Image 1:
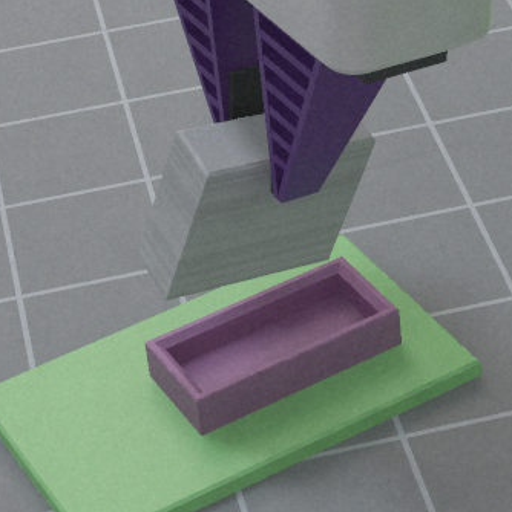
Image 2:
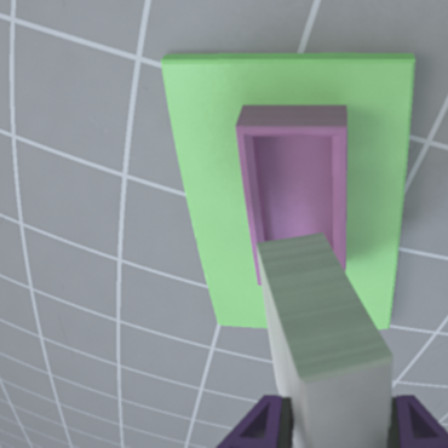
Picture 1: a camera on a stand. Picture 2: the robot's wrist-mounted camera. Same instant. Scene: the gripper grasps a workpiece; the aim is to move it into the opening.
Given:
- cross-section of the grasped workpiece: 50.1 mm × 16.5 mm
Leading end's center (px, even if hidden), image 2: (296, 314)
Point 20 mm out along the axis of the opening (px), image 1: (265, 267)
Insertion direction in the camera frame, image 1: [0.08, 0.84, 0.54]
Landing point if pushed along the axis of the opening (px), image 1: (243, 341)
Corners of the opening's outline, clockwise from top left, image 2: (251, 140), (332, 140), (333, 280), (268, 278)
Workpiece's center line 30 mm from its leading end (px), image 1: (261, 180)
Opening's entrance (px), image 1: (272, 325)
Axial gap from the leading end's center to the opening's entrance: 28.3 mm
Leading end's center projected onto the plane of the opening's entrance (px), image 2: (302, 242)
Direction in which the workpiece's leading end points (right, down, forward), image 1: [-0.26, 0.73, 0.63]
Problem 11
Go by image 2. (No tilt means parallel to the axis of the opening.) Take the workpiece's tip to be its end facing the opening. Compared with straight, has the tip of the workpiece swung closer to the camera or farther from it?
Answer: farther
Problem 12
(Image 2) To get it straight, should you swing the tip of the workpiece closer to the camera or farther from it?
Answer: closer
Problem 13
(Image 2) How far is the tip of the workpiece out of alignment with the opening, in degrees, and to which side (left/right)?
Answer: 15 degrees, left
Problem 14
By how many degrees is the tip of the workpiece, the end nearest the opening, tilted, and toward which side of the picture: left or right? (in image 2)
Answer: 15° to the left
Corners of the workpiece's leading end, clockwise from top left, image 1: (140, 258), (296, 221), (323, 260), (166, 299)
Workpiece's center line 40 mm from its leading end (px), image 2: (340, 426)
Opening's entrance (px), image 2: (296, 218)
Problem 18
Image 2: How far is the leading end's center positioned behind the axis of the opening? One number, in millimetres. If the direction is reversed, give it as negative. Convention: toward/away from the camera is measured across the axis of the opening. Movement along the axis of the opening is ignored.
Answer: 9.5
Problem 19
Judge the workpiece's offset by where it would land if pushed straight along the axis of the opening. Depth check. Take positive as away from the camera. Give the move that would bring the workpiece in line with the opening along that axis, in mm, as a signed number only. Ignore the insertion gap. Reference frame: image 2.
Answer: -9.5
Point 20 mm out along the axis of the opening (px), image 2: (291, 267)
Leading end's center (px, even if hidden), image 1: (233, 259)
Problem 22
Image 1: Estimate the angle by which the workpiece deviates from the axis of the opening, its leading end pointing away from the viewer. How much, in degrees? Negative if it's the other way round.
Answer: 10
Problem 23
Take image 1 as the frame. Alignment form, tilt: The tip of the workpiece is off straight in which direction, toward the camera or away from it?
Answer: The tip is off straight by 10° away from the camera.
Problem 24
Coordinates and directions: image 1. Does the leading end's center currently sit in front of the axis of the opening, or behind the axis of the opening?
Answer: In front
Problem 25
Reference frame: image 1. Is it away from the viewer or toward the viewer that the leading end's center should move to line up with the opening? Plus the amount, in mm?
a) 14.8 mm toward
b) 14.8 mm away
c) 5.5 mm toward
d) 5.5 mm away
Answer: d
